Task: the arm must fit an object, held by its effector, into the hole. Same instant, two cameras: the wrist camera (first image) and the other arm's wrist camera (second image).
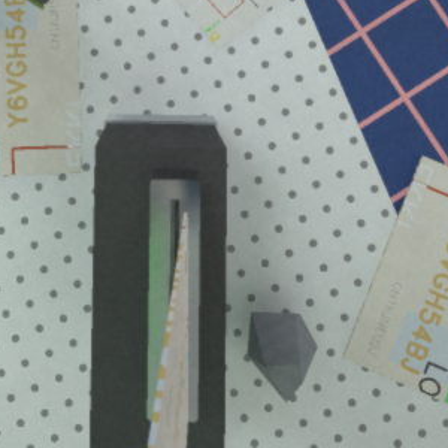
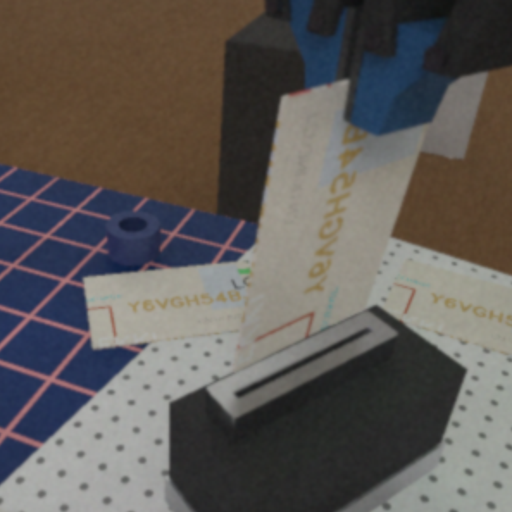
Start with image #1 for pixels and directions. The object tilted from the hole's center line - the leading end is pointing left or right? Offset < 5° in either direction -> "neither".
right

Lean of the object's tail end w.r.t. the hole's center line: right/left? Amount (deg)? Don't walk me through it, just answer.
6° left

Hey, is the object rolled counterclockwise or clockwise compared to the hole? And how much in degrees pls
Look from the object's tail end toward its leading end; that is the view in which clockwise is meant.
1° counterclockwise

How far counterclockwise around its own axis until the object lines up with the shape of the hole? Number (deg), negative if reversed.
-1

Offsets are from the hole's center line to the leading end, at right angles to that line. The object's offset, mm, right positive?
3.2 mm

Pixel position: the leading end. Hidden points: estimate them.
x=186, y=312

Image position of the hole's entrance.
x=173, y=299

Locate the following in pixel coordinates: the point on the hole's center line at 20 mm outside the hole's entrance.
x=176, y=343

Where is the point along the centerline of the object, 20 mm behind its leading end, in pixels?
x=181, y=360

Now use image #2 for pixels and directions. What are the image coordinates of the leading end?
x=303, y=337

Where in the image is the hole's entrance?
x=307, y=359

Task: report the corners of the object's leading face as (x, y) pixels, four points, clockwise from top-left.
x=236, y=369, x=360, y=308, x=362, y=309, x=238, y=371

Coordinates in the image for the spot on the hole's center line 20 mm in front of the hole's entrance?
x=315, y=309

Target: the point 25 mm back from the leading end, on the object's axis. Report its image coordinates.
x=319, y=277

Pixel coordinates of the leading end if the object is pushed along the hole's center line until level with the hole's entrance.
x=300, y=353

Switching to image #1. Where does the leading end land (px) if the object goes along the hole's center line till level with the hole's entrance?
x=185, y=299
